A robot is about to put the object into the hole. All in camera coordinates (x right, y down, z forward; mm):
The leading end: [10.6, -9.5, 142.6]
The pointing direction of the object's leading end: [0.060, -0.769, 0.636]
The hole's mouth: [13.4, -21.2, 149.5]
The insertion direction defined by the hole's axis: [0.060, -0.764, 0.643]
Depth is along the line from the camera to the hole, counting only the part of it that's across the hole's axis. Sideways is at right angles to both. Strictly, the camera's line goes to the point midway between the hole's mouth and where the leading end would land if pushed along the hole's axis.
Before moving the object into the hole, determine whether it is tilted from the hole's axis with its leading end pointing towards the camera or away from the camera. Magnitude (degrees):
1° towards
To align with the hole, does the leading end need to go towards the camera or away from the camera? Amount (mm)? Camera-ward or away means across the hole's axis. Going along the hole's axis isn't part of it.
2.1 mm towards
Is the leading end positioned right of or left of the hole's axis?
left
